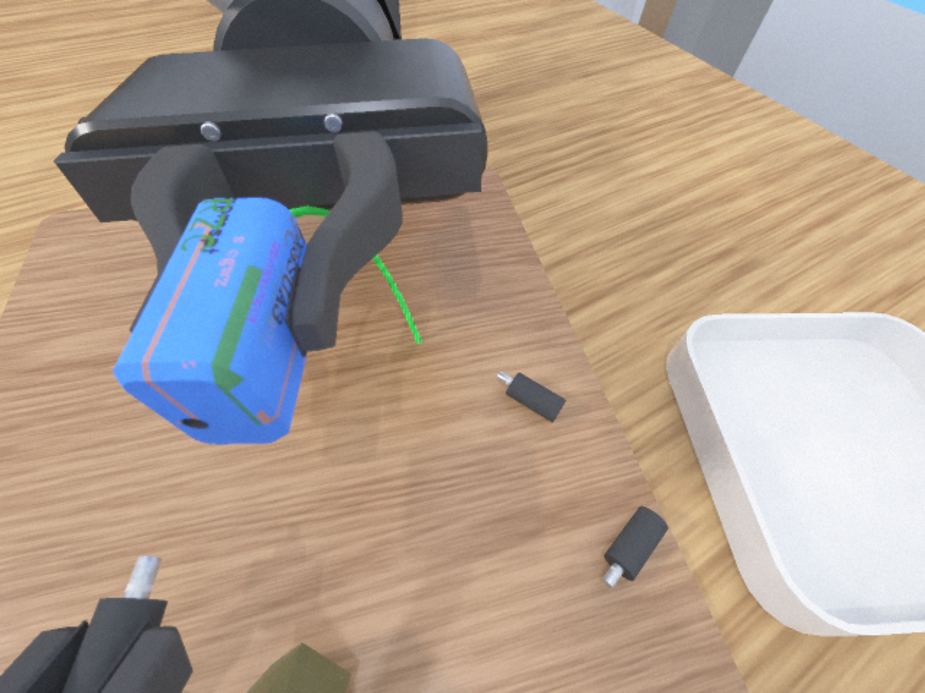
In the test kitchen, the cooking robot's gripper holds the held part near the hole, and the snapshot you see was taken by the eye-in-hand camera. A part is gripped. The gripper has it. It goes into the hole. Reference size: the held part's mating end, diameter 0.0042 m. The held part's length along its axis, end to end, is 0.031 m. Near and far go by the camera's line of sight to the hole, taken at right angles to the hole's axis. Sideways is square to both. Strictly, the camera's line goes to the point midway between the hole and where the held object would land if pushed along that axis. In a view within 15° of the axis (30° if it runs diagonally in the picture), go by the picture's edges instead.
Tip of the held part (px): x=150, y=557
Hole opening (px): x=195, y=423
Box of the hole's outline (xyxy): [181, 418, 209, 428]
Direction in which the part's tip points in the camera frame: [-0.01, -0.82, 0.57]
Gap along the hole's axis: 20.3 mm
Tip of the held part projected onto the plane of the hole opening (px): x=186, y=457
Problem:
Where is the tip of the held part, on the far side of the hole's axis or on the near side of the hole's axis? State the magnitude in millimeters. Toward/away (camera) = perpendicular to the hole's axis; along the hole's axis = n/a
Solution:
21.4 mm to the far side
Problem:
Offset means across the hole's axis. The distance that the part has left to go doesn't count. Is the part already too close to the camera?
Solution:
No
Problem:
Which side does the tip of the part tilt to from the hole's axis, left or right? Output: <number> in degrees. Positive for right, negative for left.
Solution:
-0.2
